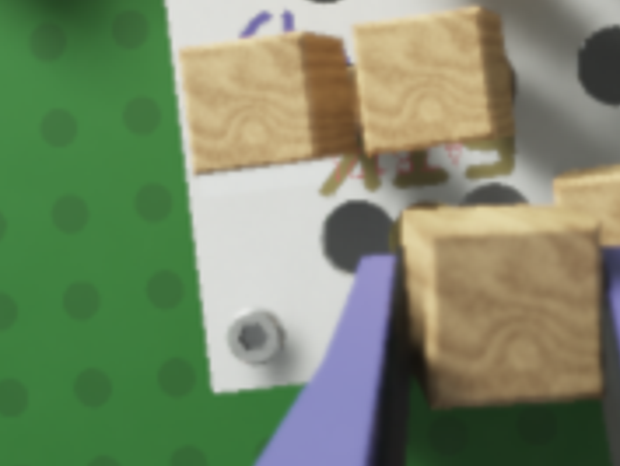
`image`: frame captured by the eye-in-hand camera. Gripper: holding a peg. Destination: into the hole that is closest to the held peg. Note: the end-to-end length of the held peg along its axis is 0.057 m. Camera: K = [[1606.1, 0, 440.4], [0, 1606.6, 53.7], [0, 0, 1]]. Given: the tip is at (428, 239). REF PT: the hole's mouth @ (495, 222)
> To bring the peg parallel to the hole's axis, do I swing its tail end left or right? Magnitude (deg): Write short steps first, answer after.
Tip at (428, 239)
50 mm back along its center line: (500, 300)
If it were straight, that would be at (317, 311)
The difference has a component of 180.0 px right
At about 15.56 px/mm, that's 180.0 / 15.56 = 11.6 mm
Its tail end leans asin(11.6 / 50) = 13° that way, so its tip points left
Final answer: Left, 13 degrees
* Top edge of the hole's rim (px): (495, 182)
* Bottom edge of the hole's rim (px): (495, 263)
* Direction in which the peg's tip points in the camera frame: [-0.10, 0.04, 0.99]
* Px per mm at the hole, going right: 9.6
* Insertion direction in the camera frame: [0.13, 0.02, 0.99]

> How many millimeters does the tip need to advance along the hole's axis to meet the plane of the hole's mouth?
Hard to tell from nearly end-on: about 9 to 27 mm. A side view would settle it.
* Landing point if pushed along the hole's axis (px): (449, 226)
